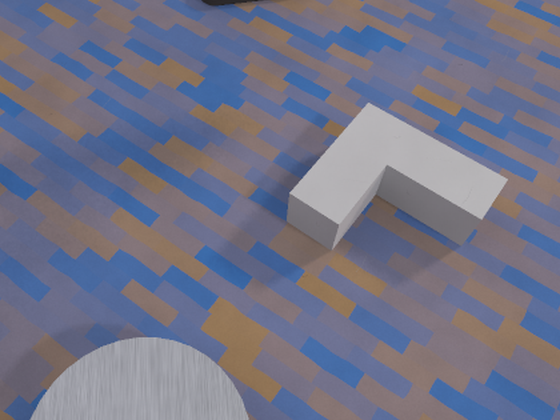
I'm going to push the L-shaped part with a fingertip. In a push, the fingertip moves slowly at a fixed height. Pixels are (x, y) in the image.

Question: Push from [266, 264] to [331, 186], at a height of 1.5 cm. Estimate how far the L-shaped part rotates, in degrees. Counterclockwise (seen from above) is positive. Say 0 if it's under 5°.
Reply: -14
